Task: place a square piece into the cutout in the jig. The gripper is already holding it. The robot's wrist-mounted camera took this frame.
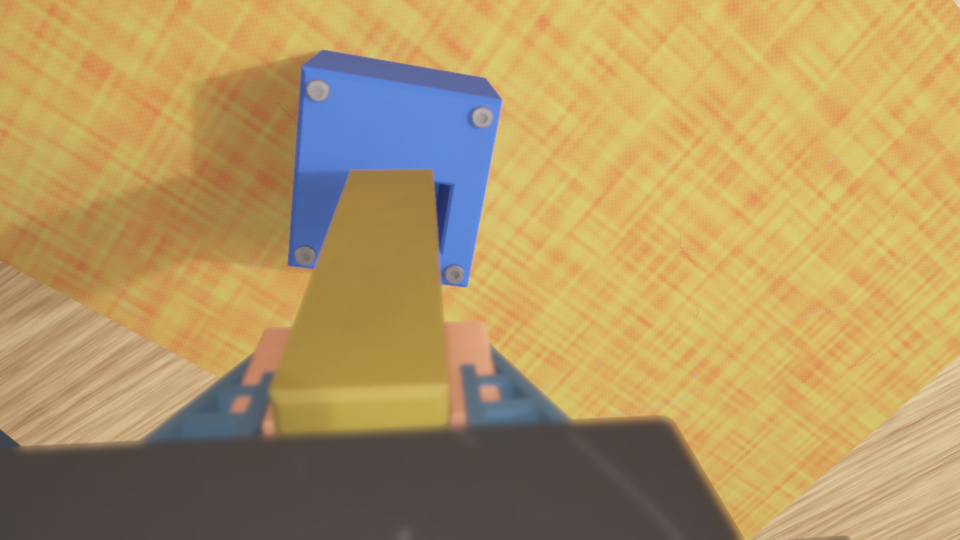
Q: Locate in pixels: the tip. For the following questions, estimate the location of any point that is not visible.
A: (393,206)

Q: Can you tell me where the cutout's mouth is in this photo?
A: (409,215)

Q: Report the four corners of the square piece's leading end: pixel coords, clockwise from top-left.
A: (356,172), (428,172), (429,239), (360,240)

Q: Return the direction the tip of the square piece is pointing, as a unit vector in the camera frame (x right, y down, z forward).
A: [-0.08, -0.40, 0.91]

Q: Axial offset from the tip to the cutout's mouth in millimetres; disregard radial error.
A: 21.3 mm

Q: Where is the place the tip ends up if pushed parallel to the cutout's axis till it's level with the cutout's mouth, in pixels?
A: (395,184)

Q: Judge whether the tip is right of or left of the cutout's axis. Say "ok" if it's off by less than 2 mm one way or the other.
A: Left

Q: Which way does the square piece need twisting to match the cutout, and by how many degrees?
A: Clockwise, 9°

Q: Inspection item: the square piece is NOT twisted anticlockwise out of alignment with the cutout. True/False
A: False

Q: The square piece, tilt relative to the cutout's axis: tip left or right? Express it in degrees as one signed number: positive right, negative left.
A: 1

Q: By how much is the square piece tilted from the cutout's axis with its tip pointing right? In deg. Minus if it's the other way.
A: 1

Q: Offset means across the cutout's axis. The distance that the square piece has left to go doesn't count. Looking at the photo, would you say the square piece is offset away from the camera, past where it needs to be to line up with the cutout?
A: No

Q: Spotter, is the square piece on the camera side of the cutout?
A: Yes
